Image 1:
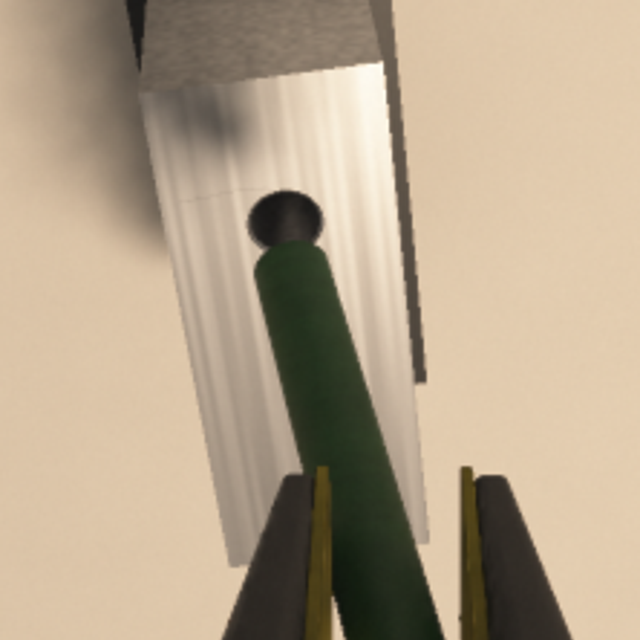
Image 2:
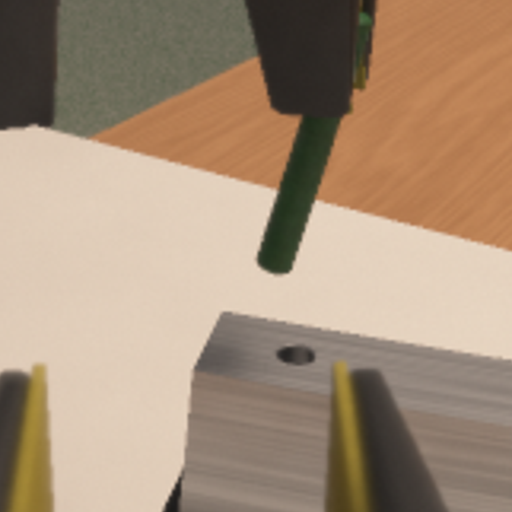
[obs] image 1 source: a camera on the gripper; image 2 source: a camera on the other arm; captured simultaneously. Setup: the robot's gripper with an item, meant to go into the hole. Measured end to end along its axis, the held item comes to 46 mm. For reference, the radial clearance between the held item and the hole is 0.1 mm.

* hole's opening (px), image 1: (285, 223)
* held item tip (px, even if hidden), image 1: (289, 263)
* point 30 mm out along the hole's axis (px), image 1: (302, 426)
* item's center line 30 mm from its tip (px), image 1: (370, 554)
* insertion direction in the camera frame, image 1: [-0.04, -0.50, 0.87]
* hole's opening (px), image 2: (295, 354)
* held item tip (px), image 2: (272, 268)
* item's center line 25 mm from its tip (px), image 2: (316, 133)
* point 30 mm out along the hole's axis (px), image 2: (314, 198)
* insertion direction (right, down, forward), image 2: [-0.04, 0.94, 0.33]
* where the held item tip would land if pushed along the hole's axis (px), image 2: (263, 347)
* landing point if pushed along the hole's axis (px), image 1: (281, 170)

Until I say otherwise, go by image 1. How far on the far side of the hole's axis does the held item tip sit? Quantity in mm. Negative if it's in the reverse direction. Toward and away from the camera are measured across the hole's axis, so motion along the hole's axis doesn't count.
-5.8

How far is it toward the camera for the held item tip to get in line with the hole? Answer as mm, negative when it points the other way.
-5.8

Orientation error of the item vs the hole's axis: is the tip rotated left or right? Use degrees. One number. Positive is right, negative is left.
-8

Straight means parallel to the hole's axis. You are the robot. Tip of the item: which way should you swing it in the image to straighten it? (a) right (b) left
a

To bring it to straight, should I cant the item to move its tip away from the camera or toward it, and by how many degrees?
Tip away from the camera, 10°

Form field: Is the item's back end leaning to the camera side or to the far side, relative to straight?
The back end leans 10° to the far side.

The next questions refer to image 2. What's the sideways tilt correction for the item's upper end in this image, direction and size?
Left, 11°

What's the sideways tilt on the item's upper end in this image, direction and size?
Right, 11°

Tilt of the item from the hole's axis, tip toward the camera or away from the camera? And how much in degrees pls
toward, 6°
